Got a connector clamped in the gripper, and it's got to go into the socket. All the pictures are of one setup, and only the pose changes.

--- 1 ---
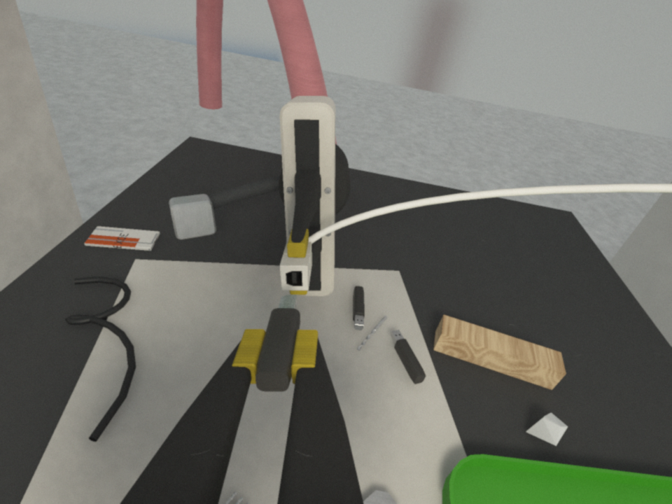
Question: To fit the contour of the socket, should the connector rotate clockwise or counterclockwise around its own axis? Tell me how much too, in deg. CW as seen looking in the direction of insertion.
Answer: 0°

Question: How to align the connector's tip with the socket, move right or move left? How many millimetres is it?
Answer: 0.0 mm

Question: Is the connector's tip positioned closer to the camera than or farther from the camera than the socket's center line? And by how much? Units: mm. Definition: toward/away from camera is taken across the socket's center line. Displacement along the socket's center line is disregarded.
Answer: 0.0 mm

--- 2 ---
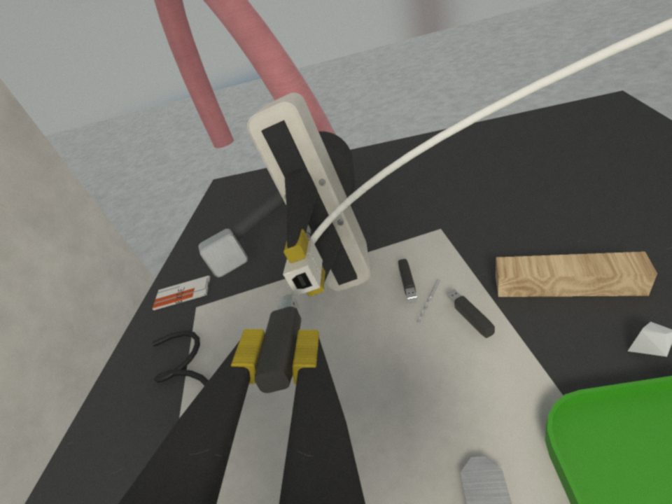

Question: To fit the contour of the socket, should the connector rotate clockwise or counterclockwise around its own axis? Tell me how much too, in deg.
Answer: counterclockwise, 4°

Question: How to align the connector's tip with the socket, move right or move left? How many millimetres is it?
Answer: right, 4.2 mm

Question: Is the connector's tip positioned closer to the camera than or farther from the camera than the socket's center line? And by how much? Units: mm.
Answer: closer, 1.3 mm

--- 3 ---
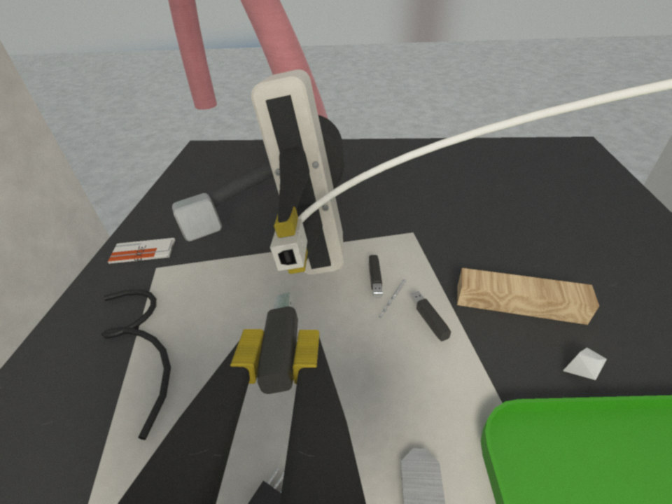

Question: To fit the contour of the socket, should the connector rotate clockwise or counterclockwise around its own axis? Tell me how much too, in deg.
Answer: 0°

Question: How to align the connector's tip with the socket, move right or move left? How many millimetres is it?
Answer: left, 3.0 mm

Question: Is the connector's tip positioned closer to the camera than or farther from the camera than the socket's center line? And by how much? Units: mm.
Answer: farther, 6.2 mm

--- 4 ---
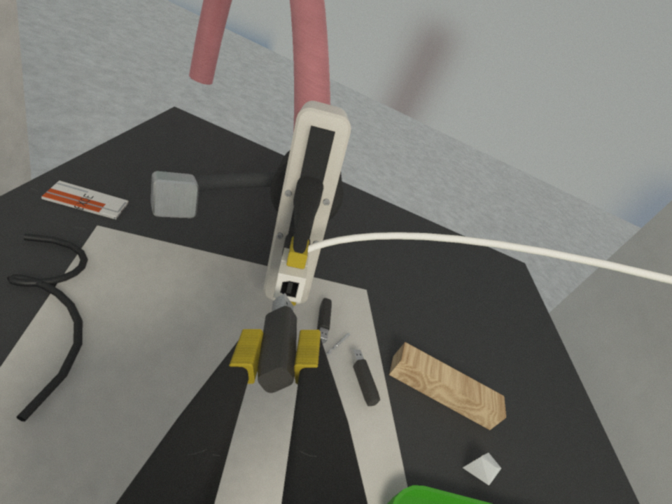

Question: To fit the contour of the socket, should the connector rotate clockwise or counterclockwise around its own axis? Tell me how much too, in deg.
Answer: clockwise, 41°

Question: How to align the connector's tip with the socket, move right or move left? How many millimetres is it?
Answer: right, 2.1 mm

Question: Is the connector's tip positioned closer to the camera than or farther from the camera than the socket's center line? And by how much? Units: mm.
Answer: closer, 0.8 mm

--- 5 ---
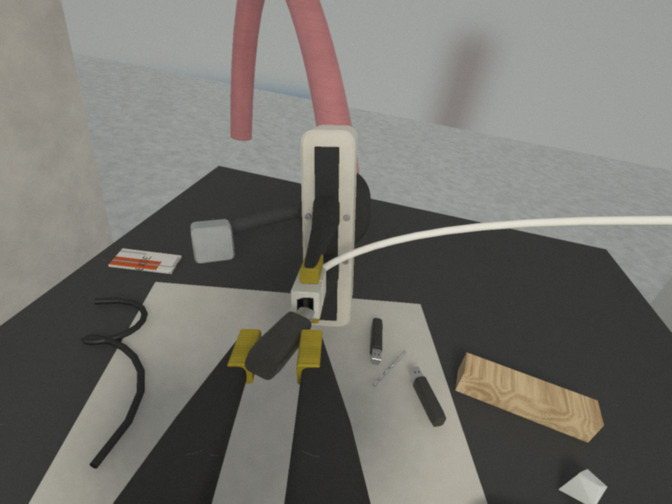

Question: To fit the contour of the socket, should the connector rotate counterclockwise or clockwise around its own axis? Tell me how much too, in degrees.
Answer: counterclockwise, 19°

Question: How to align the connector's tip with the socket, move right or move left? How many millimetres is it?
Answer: left, 1.6 mm

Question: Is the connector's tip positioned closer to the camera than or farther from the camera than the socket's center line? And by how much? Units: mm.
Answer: closer, 0.7 mm

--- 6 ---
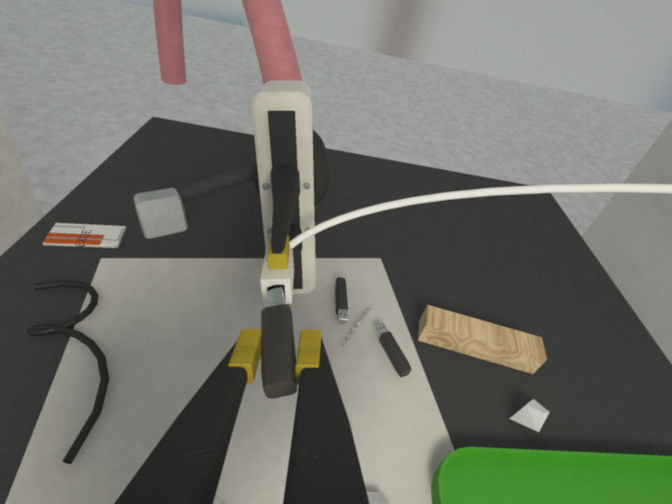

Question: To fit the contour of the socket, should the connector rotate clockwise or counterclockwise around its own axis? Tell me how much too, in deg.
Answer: clockwise, 8°

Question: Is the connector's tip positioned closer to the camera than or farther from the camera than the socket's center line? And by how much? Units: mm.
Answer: closer, 4.2 mm

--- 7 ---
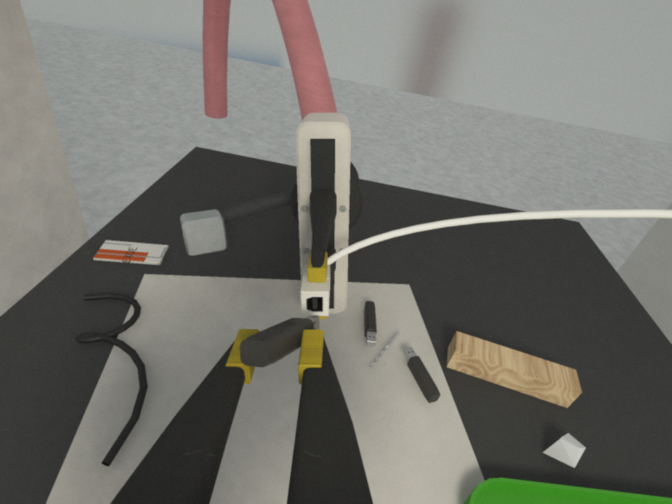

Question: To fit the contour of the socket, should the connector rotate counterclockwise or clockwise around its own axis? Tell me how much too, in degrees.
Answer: clockwise, 7°

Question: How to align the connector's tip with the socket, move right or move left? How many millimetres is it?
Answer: right, 0.1 mm

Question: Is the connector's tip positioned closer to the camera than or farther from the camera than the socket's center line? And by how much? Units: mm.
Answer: farther, 0.1 mm
